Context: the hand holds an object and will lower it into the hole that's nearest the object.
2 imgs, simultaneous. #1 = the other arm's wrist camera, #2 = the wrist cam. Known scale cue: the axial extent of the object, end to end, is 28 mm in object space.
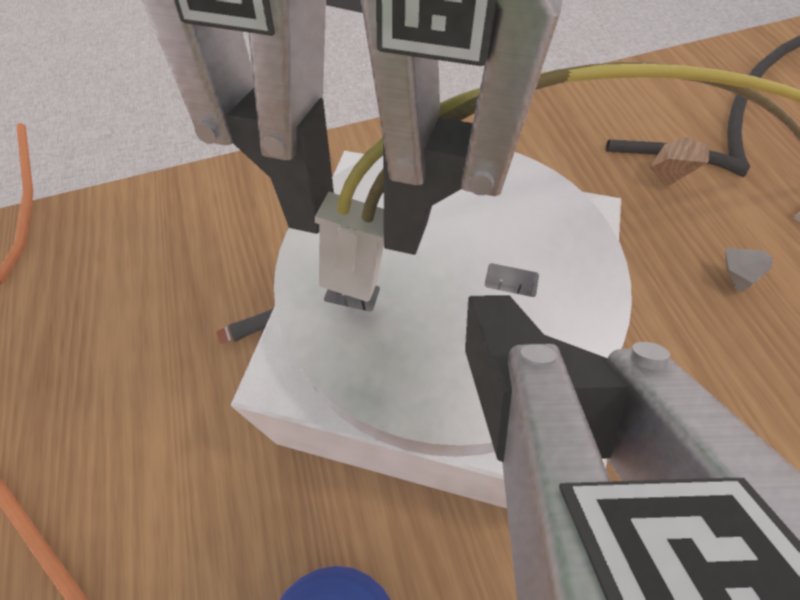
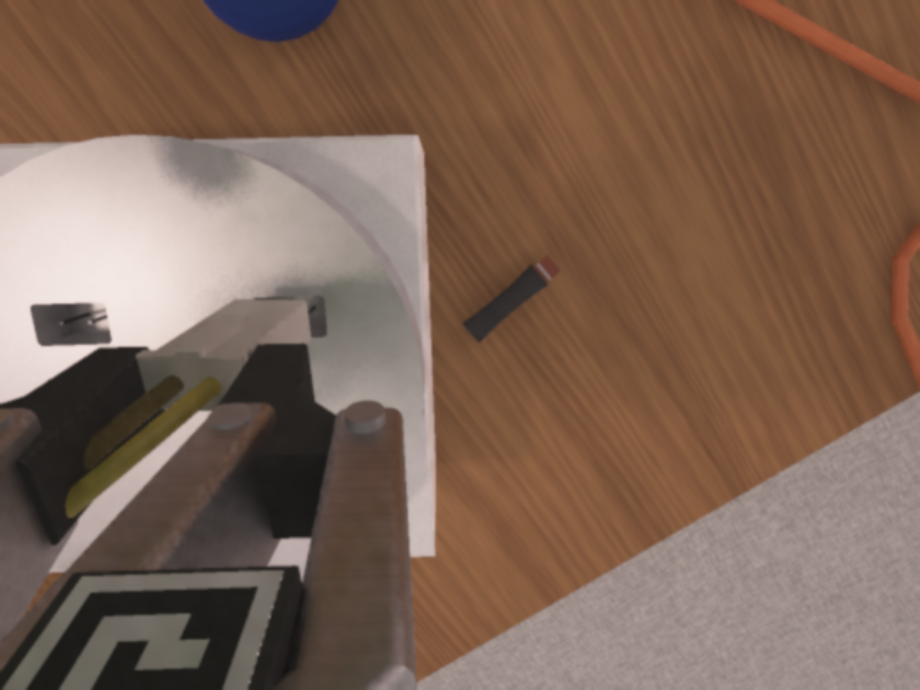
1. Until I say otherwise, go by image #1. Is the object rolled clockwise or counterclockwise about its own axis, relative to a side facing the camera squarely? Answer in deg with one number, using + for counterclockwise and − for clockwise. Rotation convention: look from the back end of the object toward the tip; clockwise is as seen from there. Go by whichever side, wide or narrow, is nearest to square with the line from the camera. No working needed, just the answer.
-14
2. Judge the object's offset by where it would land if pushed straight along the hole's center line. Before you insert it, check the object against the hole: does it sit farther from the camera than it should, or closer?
Closer
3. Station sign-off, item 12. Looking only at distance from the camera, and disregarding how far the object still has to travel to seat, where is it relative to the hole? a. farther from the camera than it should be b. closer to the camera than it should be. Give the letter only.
b
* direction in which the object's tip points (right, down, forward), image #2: [0.12, -0.38, 0.92]
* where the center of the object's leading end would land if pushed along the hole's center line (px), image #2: x=285, y=310
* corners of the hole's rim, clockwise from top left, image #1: x=332, y=275, x=381, y=286, x=372, y=312, x=322, y=301
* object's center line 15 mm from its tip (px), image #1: x=351, y=249
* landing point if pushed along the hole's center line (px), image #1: x=352, y=298
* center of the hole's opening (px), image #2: x=289, y=317
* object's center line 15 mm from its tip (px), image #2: x=235, y=350
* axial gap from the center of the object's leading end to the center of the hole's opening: 0.0093 m
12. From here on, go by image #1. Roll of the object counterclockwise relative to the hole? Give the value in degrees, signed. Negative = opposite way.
-1
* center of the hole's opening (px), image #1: x=352, y=293
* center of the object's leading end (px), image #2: x=272, y=319
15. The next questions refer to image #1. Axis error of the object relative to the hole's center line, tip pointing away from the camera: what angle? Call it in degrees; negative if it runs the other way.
-2
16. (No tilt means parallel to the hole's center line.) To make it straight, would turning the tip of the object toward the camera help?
No
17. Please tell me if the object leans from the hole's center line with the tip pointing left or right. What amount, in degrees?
12° left
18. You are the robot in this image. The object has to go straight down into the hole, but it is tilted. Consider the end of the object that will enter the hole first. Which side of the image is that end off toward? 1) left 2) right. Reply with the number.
1
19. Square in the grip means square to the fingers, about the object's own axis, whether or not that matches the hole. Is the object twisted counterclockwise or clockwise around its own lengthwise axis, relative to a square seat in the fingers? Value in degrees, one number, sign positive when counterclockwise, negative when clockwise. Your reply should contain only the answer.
1
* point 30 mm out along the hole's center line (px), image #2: x=239, y=357
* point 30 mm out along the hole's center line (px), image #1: x=337, y=233
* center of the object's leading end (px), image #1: x=348, y=283
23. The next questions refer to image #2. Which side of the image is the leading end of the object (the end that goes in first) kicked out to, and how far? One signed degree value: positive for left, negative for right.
-9°
